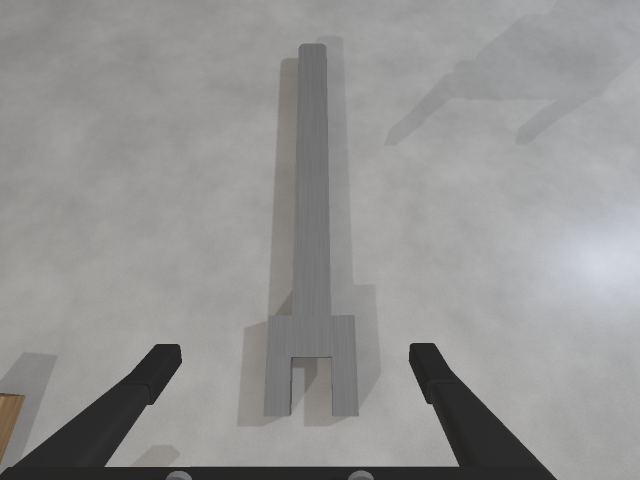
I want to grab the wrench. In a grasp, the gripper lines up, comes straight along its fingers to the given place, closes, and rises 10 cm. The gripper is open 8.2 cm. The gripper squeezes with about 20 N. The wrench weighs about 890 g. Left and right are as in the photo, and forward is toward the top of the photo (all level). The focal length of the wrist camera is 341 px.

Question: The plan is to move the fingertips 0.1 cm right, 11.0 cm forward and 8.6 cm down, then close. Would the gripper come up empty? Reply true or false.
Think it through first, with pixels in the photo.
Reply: Open fingertips: [252, 199] and [367, 198]
Their height above the table: 1.1 cm
Way in: clear.
The fingers overlap it by 0.6 cm from their tips.
Width at the pads: 2.4 cm
Once gripped, the pads press on it head-on.
Weight: about 890 g
Center of mass: [312, 210]
The pads can hold that.
Answer: false
